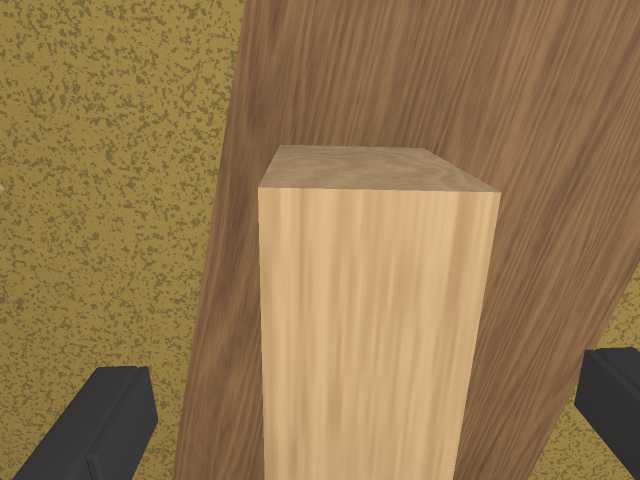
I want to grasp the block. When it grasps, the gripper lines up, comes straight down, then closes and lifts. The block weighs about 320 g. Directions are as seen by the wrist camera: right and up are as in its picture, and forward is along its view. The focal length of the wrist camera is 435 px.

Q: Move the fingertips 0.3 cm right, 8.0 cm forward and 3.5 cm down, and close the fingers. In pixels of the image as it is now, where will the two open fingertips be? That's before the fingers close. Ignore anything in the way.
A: (235, 409) and (468, 401)

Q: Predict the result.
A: It's held firmly, and lifts cleanly.

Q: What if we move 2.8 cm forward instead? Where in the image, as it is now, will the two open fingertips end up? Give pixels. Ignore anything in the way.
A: (191, 359) and (521, 346)

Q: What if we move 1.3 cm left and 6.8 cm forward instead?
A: (188, 329) and (438, 320)

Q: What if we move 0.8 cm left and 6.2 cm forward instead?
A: (196, 333) and (455, 323)

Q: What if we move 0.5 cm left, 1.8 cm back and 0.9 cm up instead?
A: (87, 379) and (606, 360)

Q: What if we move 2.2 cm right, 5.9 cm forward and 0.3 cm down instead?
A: (278, 343) and (542, 333)

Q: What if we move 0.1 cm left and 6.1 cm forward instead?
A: (215, 334) and (476, 324)
